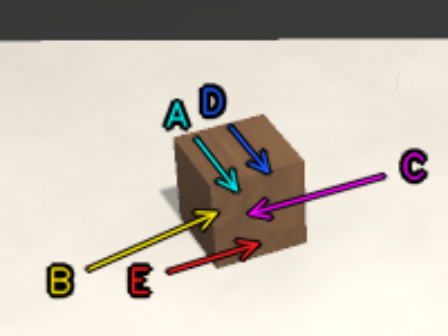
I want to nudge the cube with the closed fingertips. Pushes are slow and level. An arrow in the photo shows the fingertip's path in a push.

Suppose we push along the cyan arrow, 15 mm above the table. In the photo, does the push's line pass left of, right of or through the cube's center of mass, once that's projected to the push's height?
Through it

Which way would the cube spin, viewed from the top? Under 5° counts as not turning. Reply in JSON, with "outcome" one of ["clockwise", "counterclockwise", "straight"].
{"outcome": "straight"}
